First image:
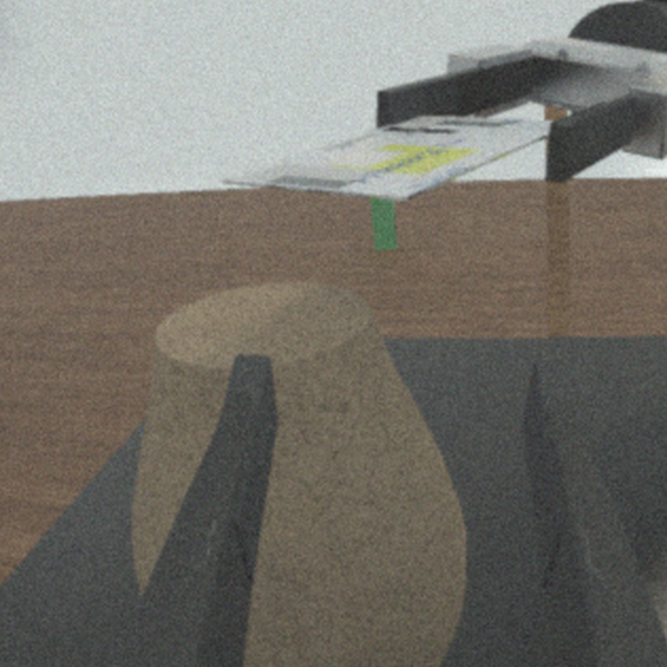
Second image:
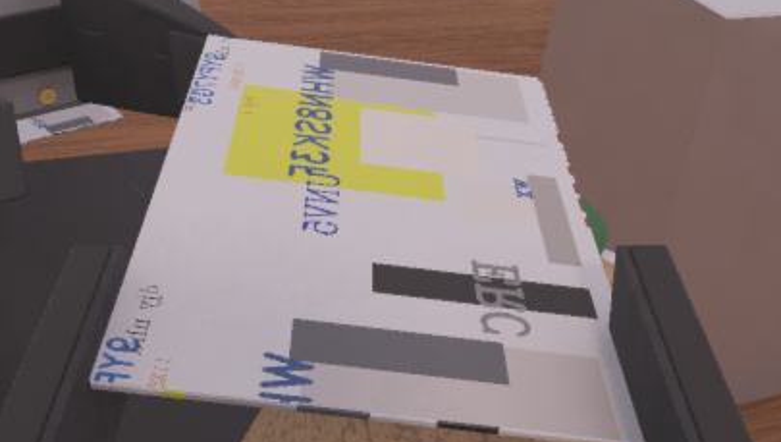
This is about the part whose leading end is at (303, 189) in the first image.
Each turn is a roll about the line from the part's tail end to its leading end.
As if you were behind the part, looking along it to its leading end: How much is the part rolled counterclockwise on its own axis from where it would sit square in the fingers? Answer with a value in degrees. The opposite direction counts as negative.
-8
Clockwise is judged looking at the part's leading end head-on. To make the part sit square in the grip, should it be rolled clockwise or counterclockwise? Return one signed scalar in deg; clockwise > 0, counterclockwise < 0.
8
